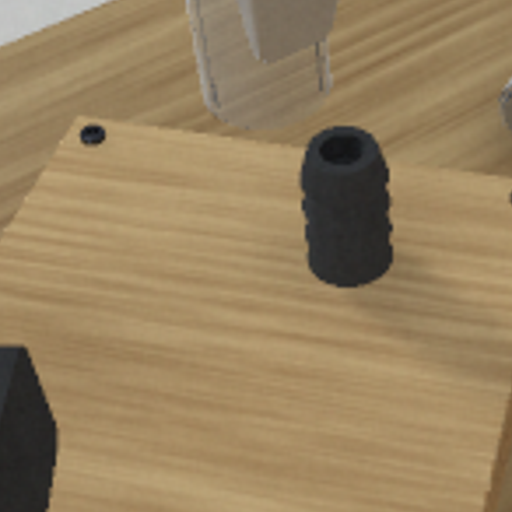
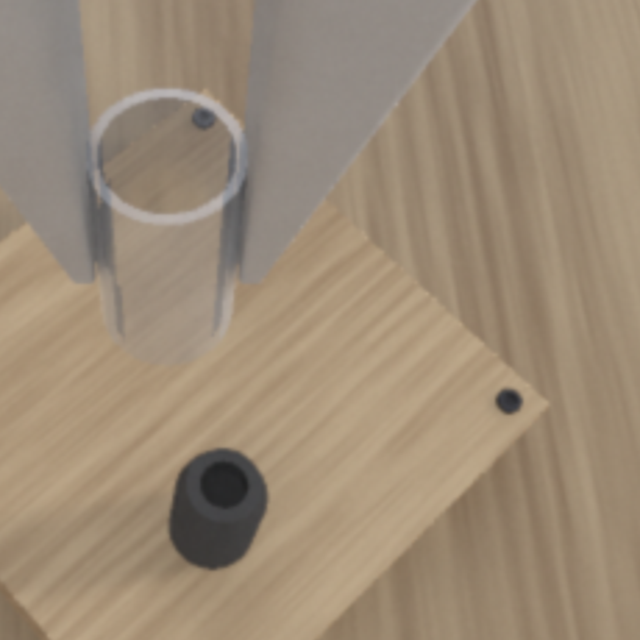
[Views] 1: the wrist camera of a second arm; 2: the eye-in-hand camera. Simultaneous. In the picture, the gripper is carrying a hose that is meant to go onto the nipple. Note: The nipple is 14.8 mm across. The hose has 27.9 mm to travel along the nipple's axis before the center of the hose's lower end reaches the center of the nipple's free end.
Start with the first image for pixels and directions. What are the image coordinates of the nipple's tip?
[342, 149]
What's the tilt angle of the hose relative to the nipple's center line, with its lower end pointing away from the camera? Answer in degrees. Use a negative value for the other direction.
3
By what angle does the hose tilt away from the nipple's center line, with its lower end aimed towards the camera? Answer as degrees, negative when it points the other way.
-3
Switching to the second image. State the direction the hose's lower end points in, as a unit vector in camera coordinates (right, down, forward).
[0.00, 0.47, 0.88]
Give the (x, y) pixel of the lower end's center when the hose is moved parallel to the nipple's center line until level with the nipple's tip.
[159, 381]
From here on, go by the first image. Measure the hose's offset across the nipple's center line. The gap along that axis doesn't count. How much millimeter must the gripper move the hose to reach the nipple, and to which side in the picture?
10 mm to the right
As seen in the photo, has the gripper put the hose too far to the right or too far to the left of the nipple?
It has put it too far to the left.
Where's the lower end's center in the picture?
[267, 86]
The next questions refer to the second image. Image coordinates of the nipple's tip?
[224, 484]
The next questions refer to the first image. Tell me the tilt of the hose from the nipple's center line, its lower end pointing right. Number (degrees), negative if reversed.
0
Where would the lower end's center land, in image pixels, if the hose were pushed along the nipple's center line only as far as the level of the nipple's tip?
[284, 228]
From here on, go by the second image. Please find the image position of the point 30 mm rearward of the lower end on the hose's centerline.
[166, 188]
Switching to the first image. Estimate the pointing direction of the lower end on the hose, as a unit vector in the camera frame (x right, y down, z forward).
[0.00, 0.71, 0.71]
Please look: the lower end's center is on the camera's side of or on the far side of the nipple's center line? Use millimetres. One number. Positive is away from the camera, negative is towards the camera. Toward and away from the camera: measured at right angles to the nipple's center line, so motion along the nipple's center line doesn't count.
-16
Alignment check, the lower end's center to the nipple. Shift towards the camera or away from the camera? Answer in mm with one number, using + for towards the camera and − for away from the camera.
-16
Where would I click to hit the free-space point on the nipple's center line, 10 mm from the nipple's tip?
[338, 102]
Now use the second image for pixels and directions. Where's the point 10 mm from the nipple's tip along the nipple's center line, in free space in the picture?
[230, 464]
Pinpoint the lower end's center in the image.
[166, 306]
